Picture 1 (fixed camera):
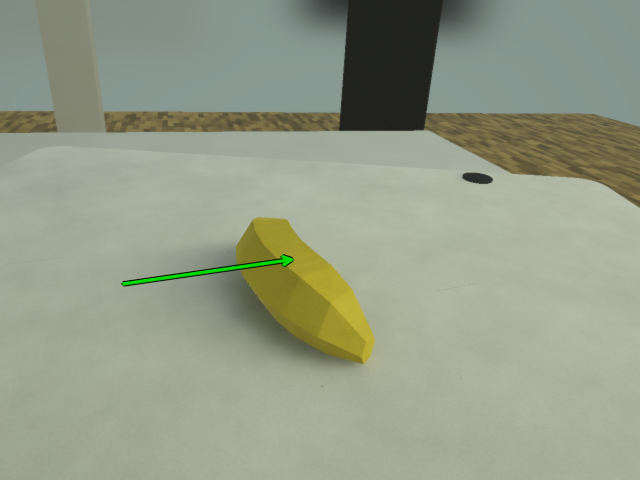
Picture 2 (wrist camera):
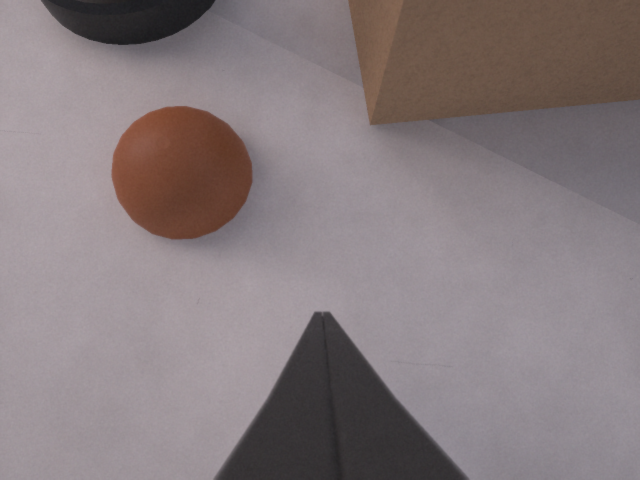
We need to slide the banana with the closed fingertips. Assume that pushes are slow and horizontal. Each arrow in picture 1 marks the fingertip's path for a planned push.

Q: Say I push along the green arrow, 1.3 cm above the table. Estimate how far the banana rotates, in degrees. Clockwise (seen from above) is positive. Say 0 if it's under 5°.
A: 26
